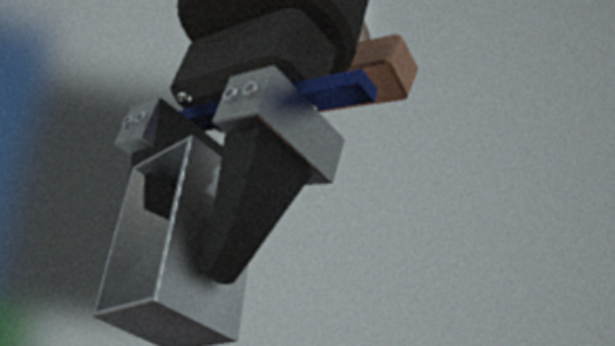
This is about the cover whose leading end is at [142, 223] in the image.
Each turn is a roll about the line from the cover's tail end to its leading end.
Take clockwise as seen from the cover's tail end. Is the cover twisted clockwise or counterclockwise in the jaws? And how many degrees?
16.1° clockwise
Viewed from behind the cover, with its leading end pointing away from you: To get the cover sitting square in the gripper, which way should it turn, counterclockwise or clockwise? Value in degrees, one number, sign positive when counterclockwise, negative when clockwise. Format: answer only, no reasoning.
16.1
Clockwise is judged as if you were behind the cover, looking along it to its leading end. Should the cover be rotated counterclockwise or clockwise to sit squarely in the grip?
Counterclockwise
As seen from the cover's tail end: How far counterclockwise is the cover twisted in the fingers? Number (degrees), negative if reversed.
-16.1
